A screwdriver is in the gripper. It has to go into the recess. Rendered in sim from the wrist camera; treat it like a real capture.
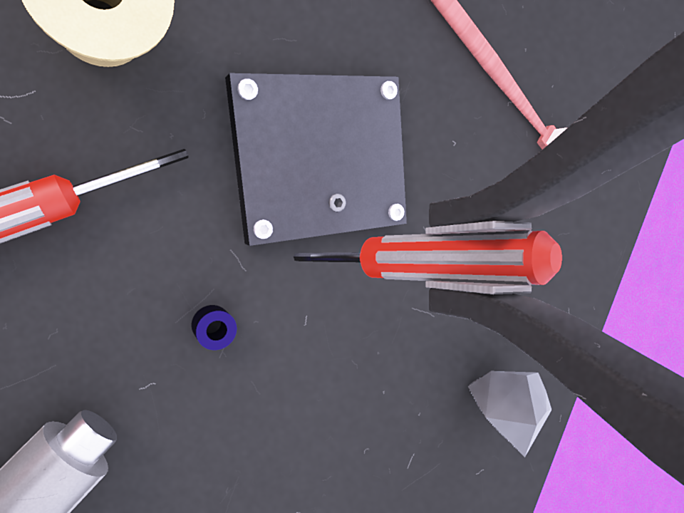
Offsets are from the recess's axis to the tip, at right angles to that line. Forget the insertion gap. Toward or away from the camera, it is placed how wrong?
Too much toward the camera

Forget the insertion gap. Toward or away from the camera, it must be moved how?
Away from the camera

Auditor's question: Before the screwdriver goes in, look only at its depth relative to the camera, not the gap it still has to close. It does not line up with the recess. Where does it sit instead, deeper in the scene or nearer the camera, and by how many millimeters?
Nearer the camera, 15.0 mm

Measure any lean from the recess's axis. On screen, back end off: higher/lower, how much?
Higher, 8.8°

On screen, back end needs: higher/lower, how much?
Lower, 8.8°

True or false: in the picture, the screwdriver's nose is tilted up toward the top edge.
False

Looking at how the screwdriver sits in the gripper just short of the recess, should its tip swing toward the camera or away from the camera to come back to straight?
Its tip should swing 16.9° away from the camera.

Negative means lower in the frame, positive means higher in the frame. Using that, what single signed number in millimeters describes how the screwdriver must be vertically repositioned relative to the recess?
+23.5 mm

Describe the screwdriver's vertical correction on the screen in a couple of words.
Move it up
